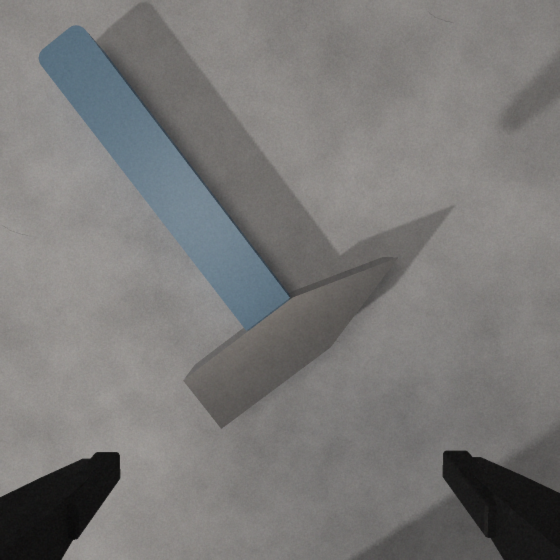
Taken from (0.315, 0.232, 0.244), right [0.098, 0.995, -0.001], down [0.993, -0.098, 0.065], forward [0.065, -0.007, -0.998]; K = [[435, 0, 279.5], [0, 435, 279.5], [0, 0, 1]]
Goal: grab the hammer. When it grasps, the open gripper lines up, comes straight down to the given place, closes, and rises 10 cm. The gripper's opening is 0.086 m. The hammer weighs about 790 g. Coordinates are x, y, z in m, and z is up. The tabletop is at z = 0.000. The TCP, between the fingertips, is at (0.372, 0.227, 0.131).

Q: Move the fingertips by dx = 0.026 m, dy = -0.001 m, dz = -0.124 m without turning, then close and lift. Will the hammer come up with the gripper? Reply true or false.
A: false

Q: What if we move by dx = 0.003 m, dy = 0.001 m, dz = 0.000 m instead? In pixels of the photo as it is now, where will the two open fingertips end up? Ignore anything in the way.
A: (124, 476) and (445, 474)

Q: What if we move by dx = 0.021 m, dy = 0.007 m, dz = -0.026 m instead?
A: (179, 484) and (439, 483)

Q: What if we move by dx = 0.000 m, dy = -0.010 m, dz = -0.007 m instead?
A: (94, 457) and (398, 456)

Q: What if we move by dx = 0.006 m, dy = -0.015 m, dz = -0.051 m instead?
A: (133, 418) and (356, 417)

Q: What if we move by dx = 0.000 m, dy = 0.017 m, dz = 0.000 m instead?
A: (184, 459) and (506, 458)

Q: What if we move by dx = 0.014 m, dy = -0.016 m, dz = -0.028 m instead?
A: (109, 467) and (366, 466)
